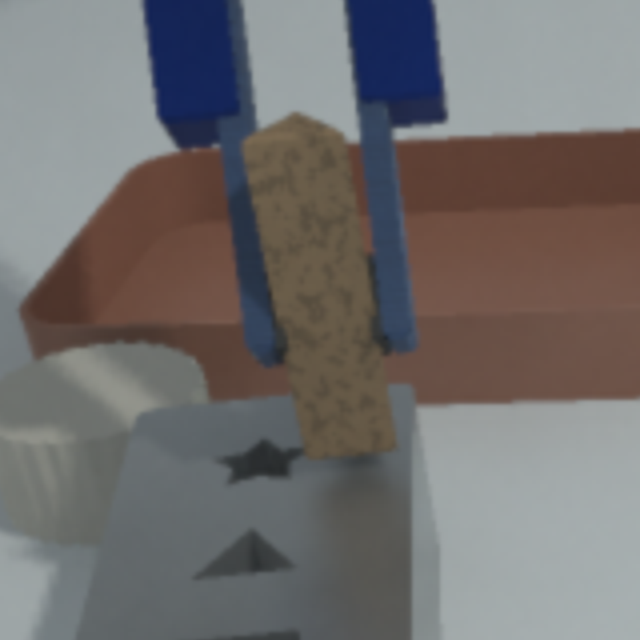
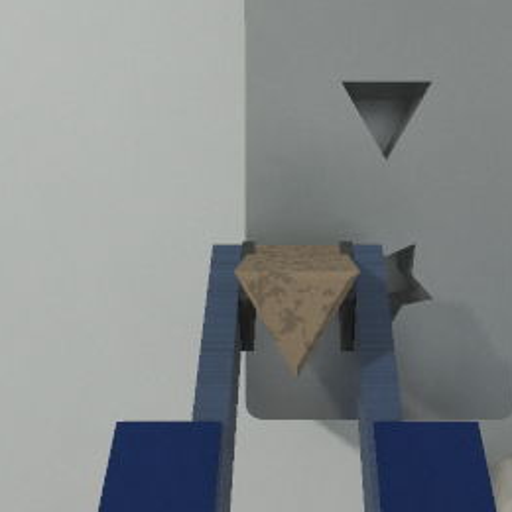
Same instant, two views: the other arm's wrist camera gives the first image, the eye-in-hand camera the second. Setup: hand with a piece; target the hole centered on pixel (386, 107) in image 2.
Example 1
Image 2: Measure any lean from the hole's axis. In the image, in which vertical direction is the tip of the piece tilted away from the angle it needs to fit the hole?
Up
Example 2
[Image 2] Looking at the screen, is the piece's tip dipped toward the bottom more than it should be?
No
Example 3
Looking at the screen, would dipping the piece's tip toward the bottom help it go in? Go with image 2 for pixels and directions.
Yes
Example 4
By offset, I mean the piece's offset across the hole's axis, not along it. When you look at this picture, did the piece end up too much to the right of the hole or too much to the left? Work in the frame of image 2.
left
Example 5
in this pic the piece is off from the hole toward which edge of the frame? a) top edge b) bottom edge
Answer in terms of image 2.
b
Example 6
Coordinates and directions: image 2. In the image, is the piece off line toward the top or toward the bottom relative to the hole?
Toward the bottom
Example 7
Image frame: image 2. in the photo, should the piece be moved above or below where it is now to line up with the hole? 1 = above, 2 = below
1
